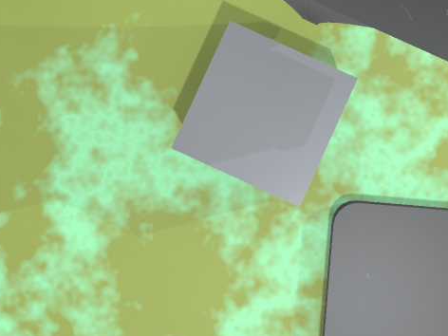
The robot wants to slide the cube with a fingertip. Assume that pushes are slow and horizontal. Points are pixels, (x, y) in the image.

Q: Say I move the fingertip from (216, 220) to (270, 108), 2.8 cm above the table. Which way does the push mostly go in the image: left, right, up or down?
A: up

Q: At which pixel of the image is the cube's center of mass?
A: (267, 115)

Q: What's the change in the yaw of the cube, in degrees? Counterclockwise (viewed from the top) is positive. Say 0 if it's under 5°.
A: 0
